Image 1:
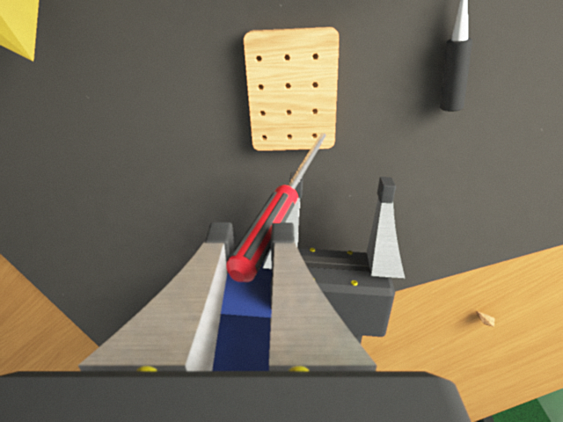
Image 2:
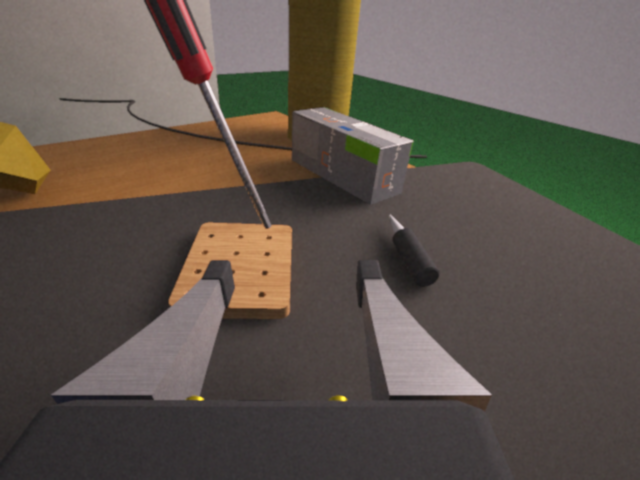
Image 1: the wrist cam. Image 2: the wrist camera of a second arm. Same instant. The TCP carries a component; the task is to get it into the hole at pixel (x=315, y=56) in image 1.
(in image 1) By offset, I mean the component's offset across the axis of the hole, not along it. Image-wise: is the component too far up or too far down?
Too far down

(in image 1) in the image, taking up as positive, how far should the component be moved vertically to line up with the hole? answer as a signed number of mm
+44 mm

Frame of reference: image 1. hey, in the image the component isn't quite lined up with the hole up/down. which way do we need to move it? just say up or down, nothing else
up

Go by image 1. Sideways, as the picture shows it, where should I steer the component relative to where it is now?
Further left

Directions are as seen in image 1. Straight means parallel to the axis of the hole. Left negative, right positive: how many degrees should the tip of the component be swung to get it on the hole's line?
-19°

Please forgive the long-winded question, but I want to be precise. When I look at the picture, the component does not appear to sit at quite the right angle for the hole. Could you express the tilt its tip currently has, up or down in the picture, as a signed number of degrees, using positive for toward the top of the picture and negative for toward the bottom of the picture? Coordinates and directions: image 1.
+4°

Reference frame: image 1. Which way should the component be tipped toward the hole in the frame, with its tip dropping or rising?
dropping

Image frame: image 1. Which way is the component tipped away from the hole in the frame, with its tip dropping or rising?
rising
